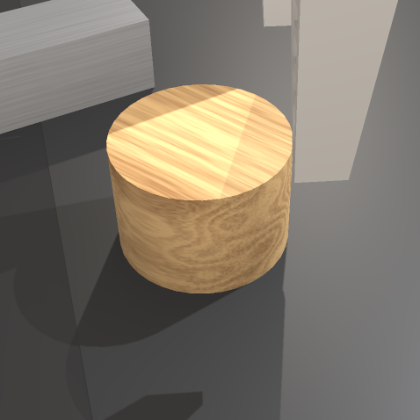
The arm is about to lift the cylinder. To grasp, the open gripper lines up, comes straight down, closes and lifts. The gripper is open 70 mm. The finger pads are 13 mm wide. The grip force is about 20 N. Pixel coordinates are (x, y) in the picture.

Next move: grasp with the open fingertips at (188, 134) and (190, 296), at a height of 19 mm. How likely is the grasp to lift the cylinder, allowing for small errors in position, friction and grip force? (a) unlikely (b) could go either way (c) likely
b
